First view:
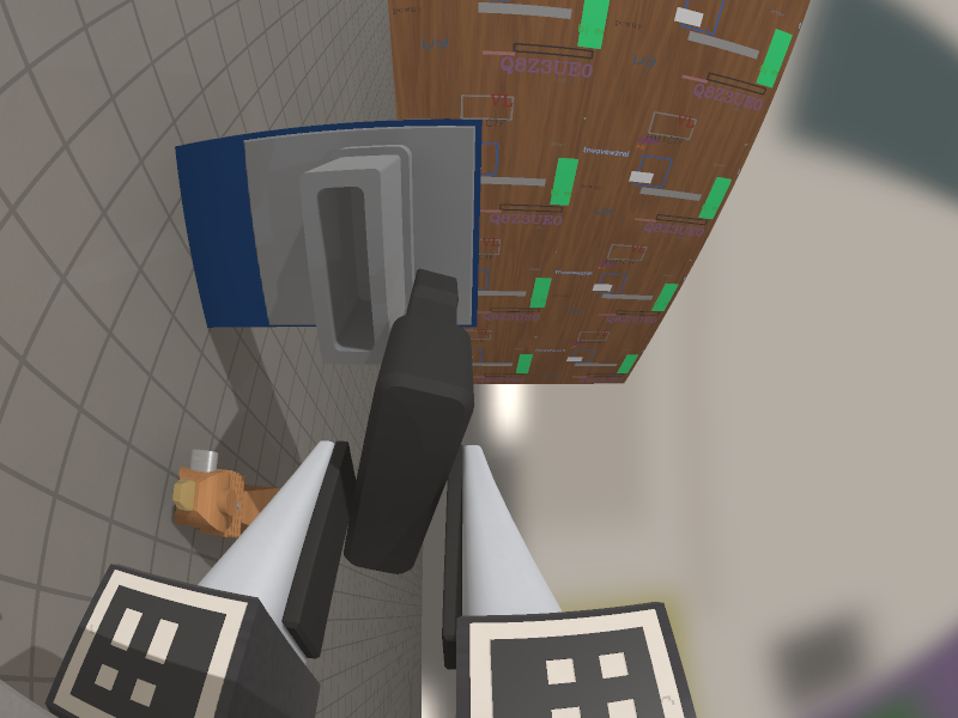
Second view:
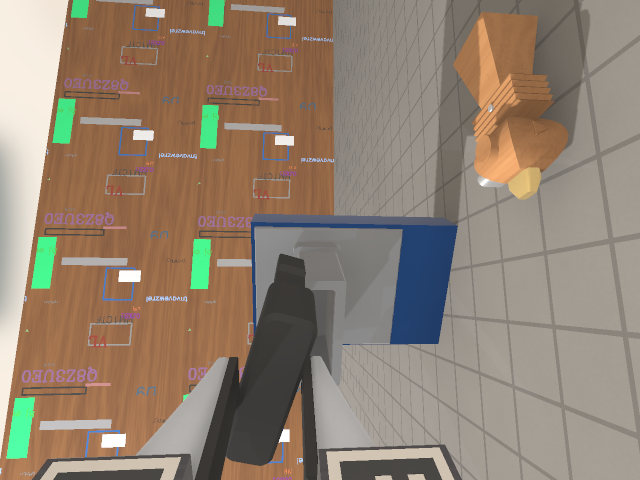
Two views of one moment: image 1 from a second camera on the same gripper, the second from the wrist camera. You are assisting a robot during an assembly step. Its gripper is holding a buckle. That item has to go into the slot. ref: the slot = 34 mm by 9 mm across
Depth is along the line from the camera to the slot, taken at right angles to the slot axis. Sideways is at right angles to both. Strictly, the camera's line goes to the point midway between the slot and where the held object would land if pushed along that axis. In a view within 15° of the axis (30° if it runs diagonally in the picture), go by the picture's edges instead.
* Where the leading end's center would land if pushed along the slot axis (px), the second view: [279, 298]
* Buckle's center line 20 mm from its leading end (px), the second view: [274, 334]
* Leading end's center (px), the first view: [419, 339]
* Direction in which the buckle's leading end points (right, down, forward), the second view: [-0.06, -0.30, 0.95]
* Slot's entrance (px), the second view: [320, 336]
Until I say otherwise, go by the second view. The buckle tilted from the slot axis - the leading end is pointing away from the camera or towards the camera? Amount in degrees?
0°
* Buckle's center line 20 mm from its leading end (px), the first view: [410, 397]
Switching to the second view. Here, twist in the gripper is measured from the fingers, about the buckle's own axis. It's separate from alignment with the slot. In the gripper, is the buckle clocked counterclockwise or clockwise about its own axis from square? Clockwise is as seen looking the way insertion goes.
Clockwise
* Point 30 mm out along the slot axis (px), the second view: [328, 405]
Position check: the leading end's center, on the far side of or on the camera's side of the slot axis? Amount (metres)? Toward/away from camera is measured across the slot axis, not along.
0.0146 m to the camera's side
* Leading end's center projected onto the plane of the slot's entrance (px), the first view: [419, 339]
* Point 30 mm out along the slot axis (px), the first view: [296, 352]
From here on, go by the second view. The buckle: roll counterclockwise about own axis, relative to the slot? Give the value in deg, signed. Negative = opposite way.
-16
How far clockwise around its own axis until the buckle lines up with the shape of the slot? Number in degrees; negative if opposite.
-16
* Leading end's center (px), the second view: [279, 298]
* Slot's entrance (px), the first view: [346, 274]
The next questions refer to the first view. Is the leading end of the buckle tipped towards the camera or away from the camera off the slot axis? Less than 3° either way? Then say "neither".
neither
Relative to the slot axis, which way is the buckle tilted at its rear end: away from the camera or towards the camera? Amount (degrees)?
0°
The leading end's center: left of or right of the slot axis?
Right
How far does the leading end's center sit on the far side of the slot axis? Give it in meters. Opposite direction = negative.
+0.0077
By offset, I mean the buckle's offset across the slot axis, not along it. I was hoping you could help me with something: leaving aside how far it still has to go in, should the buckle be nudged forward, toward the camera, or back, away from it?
forward
